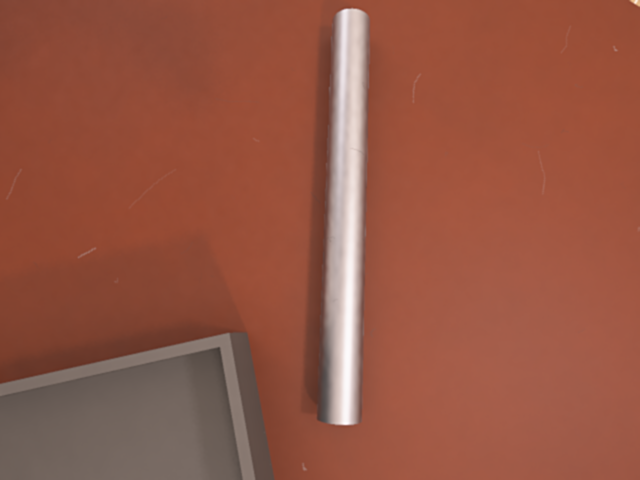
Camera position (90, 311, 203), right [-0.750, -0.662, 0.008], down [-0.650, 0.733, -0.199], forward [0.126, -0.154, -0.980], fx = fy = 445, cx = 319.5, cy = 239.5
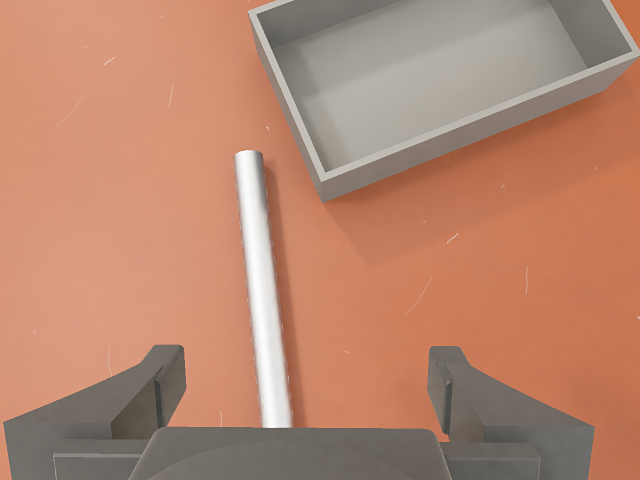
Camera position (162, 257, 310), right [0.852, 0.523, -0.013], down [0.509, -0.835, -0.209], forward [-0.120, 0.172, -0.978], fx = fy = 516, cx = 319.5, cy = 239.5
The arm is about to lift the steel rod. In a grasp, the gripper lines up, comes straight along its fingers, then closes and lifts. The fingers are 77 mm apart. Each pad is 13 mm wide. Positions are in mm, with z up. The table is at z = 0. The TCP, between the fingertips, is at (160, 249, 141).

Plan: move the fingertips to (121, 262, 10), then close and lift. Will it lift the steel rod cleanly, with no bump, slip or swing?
Yes.

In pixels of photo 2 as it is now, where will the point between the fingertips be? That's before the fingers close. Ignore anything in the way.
(270, 305)

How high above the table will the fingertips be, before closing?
10 mm

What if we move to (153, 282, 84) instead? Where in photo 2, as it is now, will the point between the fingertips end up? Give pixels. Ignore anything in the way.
(339, 289)

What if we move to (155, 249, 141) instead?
(293, 360)
